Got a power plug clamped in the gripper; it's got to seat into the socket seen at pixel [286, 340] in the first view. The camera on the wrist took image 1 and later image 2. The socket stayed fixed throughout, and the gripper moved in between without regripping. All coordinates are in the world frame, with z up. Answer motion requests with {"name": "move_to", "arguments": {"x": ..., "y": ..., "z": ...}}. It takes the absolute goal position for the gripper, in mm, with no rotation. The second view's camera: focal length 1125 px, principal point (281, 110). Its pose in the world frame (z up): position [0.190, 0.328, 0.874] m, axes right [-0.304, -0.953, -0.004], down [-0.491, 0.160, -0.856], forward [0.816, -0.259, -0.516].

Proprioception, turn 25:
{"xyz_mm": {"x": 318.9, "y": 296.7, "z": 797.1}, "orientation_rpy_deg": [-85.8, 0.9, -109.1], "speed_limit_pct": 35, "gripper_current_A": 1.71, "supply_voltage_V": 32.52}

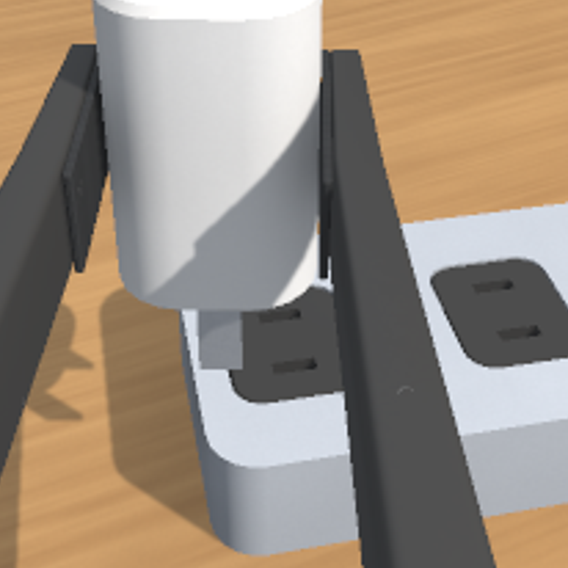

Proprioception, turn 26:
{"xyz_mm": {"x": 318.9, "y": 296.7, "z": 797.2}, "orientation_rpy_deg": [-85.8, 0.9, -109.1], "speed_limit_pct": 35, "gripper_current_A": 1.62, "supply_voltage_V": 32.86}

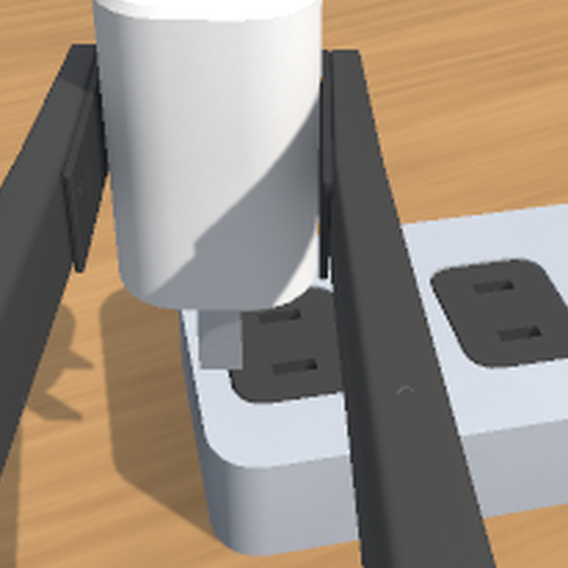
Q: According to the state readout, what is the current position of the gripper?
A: {"x": 318.9, "y": 296.7, "z": 797.2}
